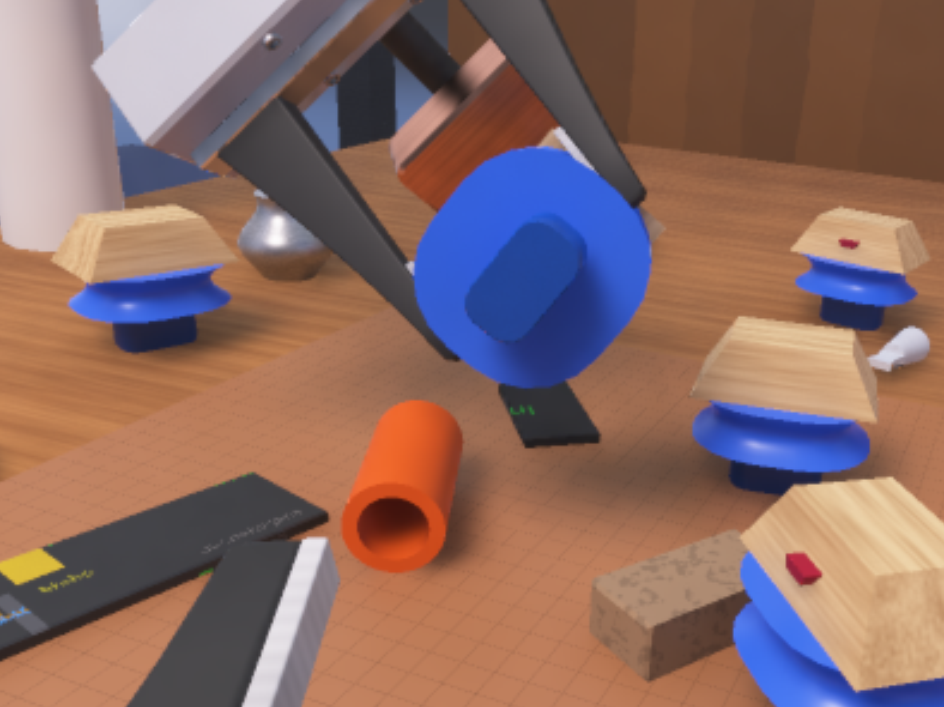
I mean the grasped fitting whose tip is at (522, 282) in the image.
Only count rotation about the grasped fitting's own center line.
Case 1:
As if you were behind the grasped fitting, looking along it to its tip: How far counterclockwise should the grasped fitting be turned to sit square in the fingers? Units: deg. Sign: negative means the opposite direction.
+9
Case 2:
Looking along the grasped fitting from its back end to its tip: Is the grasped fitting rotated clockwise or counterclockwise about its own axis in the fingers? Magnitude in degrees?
clockwise, 9°
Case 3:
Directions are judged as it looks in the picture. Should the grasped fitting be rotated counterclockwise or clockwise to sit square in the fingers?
clockwise
